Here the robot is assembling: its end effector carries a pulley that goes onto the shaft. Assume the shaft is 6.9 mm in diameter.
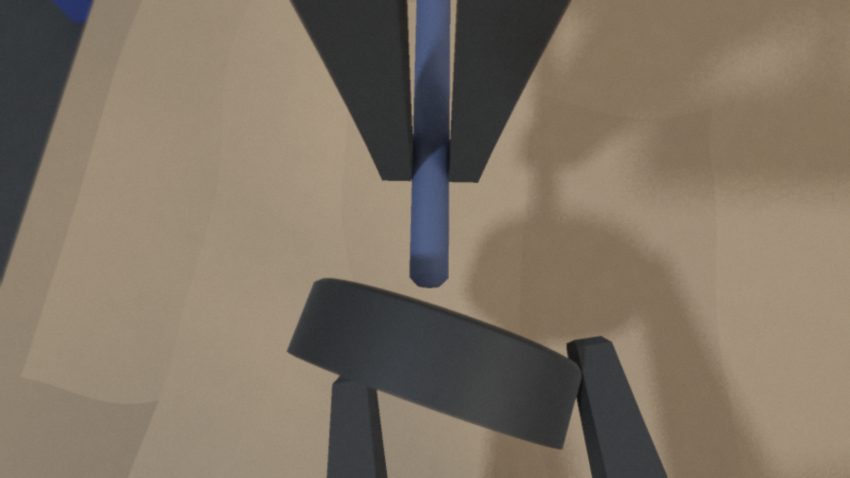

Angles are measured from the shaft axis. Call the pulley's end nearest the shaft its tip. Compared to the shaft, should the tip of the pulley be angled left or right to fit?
Left.

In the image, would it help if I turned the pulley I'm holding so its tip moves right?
No

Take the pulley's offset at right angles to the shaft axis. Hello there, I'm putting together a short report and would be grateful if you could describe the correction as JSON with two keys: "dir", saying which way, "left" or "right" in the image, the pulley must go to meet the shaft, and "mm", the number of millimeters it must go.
{"dir": "left", "mm": 2.9}

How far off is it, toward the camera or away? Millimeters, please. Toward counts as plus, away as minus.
+3.5 mm

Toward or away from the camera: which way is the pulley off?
Toward the camera

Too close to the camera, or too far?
Too close.
